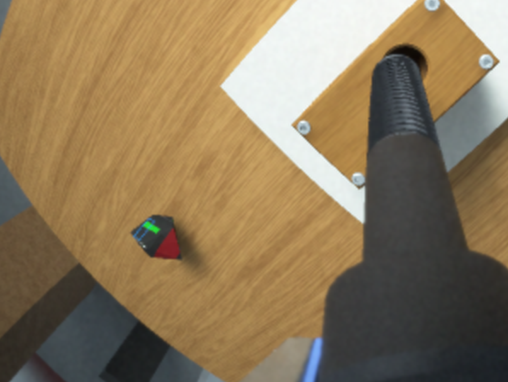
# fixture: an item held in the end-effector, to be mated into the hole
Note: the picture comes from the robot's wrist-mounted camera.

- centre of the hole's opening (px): [405, 68]
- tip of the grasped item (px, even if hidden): [396, 77]
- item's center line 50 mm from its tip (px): [402, 140]
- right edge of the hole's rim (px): [427, 68]
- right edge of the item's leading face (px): [419, 76]
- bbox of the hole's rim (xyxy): [383, 46, 427, 90]
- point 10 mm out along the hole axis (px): [405, 72]
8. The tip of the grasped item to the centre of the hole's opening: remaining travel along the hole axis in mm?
Hard to tell when looking along the axis: about 24 to 43 mm. A look from the side would help.
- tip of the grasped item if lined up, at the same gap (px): [405, 80]
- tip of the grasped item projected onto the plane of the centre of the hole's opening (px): [398, 65]
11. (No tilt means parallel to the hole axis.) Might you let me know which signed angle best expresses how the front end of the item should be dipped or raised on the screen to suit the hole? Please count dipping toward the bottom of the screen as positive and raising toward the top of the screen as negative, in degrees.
+9.8°
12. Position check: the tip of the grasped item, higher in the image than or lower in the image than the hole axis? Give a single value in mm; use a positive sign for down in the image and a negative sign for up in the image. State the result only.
-1.7
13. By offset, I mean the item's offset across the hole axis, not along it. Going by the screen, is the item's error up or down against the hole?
The error is up on the screen.
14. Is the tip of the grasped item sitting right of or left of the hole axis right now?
left
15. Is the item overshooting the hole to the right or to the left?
left
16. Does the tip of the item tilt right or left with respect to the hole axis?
left
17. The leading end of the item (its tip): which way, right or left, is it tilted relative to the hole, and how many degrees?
Left, 3.1°
